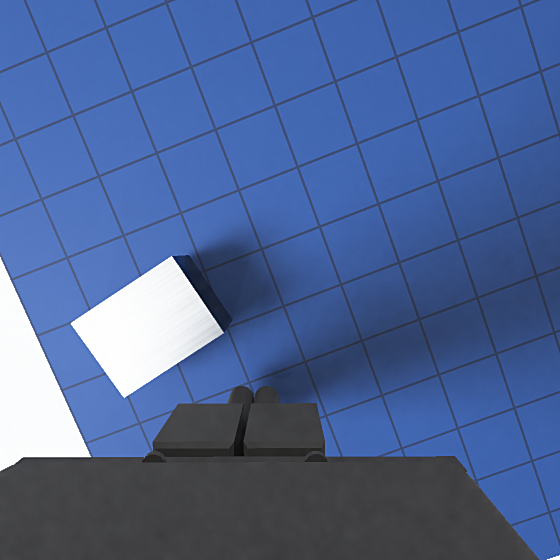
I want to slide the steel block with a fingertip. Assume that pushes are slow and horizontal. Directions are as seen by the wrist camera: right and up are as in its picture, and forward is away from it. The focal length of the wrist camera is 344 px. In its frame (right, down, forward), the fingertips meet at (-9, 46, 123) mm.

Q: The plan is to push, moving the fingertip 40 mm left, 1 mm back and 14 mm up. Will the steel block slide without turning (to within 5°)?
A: No
